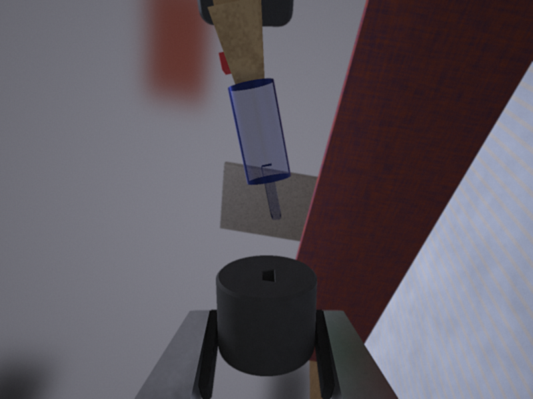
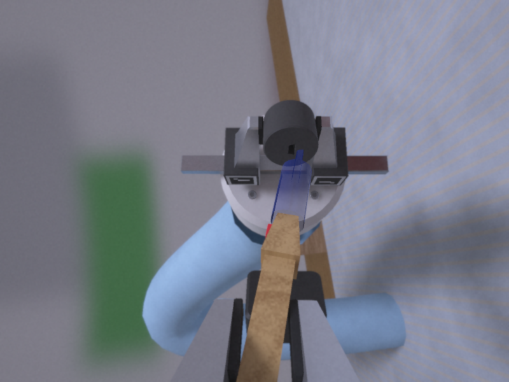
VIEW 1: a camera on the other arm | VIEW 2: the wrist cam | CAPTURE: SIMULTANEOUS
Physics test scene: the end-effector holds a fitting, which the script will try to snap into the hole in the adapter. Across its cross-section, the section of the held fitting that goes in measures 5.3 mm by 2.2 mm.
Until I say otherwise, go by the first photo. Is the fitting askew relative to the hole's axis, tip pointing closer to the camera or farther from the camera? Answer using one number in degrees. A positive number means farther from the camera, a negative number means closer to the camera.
0
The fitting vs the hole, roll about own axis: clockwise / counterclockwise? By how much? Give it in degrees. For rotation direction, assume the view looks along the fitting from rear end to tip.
0°
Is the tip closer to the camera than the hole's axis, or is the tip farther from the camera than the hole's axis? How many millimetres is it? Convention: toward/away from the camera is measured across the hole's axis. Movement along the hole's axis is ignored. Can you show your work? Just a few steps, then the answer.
The first photo: tip at (276, 217), hole at (268, 275)
The second photo: tip at (300, 153), hole at (291, 149)
Let g be the gap along the axis, d the offset away from the first photo's camera, and s the offset to the right in the first photo
s ≈ 1.7 mm
In the first photo it looks 12.6 mm out along the axis: 0.9 g + 0.43 d - 0.01 s = 12.6
In the second photo it looks 1.6 mm out along the axis: 0.68 g - 0.72 d + 0.1 s = 1.6
Solving: g = 10.3 mm, d = 7.8 mm
Answer: 7.8 mm farther
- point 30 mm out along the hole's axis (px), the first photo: (268, 127)
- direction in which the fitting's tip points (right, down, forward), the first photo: [0.19, 0.96, 0.20]
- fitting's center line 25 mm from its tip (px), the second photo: (289, 211)
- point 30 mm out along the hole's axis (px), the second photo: (296, 213)
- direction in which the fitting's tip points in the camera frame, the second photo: [0.22, -0.75, 0.62]
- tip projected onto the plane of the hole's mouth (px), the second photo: (298, 134)
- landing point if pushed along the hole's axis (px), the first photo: (276, 260)
